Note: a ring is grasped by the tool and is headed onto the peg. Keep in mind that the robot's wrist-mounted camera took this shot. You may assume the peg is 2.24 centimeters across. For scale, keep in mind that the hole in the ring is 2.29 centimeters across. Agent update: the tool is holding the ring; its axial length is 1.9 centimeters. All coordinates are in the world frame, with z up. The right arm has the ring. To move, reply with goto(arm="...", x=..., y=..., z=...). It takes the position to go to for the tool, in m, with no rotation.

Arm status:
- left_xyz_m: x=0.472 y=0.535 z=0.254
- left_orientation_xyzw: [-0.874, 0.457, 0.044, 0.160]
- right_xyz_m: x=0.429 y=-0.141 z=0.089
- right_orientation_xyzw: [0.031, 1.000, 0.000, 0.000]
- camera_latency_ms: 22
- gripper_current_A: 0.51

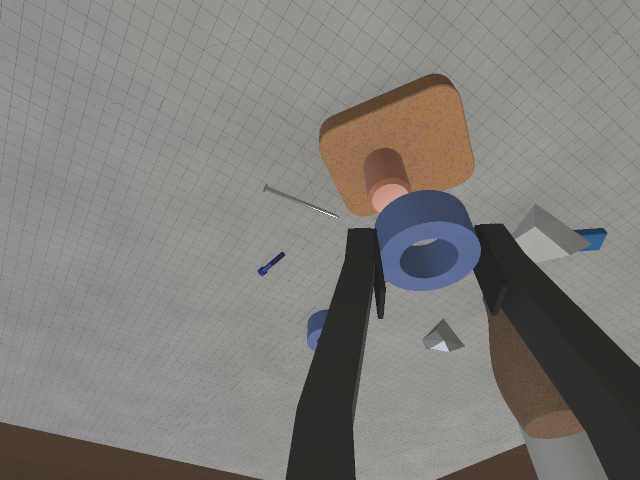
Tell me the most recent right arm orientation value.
[0.031, 1.000, 0.000, 0.000]
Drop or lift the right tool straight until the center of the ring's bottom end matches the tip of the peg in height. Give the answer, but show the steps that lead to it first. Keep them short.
Now at x=0.429 y=-0.141 z=0.089
Move by x=0.000 y=0.000 z=-0.029
x: 0.429 + 0.000 = 0.429
y: -0.141 + 0.000 = -0.141
z: 0.089 - 0.029 = 0.060
Final answer: goto(arm="right", x=0.429, y=-0.141, z=0.060)
